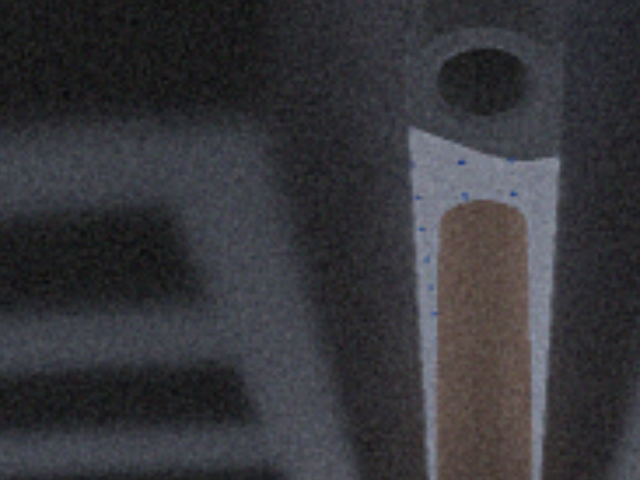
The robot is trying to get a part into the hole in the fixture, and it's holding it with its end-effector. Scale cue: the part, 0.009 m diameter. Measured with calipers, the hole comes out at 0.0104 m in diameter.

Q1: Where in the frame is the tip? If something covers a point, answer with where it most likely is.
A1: [483, 226]

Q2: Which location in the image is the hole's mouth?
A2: [483, 87]

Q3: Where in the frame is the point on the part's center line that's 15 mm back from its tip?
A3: [483, 352]

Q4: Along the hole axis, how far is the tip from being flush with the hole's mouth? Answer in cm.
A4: 2.04 cm

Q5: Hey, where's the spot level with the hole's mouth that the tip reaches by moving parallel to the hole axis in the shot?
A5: [483, 94]

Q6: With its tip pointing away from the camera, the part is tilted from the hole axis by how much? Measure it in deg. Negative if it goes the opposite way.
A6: -5.8

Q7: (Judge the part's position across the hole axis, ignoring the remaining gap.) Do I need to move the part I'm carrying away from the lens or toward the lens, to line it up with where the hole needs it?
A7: I need to move it toward the lens.

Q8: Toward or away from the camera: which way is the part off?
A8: Away from the camera
